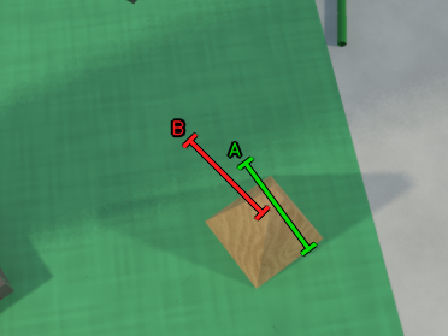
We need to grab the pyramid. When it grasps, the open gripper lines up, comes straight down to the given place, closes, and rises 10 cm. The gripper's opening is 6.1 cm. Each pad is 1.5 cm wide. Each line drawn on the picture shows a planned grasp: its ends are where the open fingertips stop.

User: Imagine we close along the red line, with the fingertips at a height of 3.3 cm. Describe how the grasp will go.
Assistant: A finger hits the pyramid on the way in.
